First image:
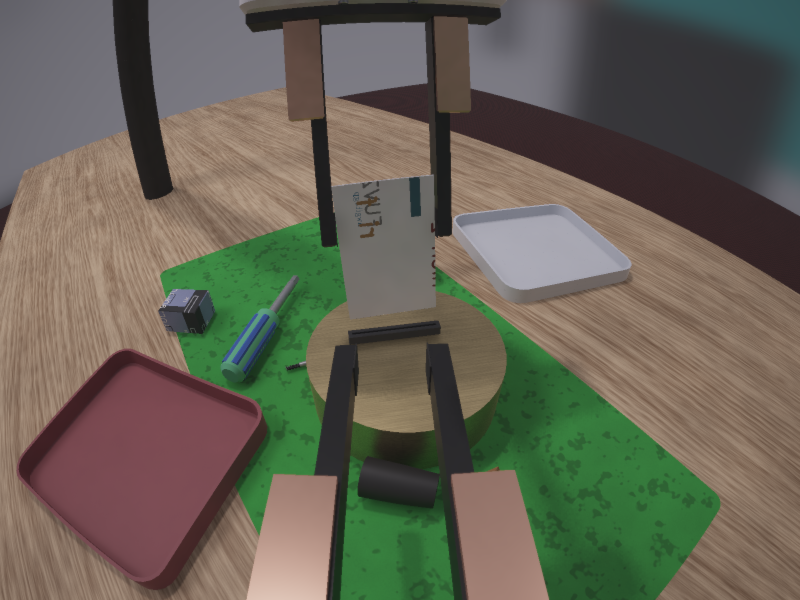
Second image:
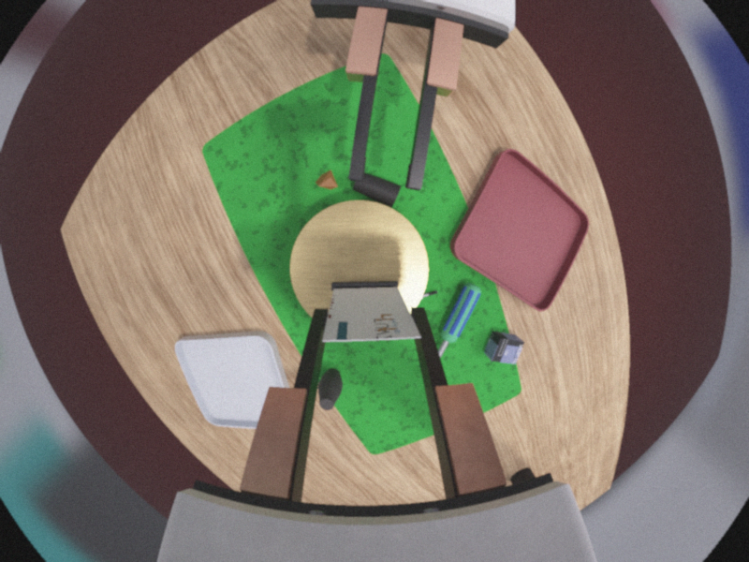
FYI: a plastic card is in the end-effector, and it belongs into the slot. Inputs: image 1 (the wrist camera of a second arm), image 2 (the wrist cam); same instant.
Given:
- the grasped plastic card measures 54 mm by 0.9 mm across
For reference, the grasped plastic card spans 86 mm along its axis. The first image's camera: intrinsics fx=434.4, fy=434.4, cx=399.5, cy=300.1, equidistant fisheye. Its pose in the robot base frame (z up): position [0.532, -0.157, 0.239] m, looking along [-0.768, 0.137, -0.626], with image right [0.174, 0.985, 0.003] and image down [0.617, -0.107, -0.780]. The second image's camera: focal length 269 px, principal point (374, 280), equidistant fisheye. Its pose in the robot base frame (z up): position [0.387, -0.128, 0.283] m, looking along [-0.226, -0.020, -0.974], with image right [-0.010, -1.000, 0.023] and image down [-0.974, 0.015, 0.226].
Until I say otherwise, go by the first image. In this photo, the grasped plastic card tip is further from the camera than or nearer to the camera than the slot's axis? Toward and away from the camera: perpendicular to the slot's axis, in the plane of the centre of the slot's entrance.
Nearer
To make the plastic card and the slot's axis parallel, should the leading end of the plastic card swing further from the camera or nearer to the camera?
Further
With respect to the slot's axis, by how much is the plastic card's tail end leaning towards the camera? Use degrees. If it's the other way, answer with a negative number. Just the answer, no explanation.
-4
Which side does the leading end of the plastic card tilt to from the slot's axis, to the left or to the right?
Right
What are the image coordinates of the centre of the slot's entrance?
(394, 328)
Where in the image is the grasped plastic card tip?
(393, 313)
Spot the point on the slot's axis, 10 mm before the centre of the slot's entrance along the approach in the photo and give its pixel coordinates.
(394, 317)
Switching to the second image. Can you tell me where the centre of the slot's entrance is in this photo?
(364, 287)
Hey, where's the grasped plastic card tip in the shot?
(366, 288)
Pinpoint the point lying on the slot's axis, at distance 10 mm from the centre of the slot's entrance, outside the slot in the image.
(364, 289)
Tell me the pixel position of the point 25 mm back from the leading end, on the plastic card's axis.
(367, 299)
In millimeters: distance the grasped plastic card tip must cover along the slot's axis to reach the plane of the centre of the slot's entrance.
15.6 mm
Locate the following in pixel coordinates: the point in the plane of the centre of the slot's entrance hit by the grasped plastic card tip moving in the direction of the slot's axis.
(366, 284)
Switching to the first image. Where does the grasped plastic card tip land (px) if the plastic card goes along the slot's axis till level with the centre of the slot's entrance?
(393, 331)
